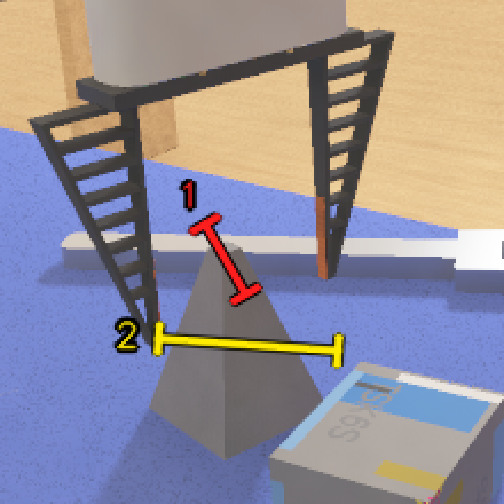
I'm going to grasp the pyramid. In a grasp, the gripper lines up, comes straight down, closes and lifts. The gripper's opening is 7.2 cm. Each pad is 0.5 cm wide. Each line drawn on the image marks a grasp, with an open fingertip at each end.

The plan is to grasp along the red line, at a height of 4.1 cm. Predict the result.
A finger hits the pyramid on the way in.
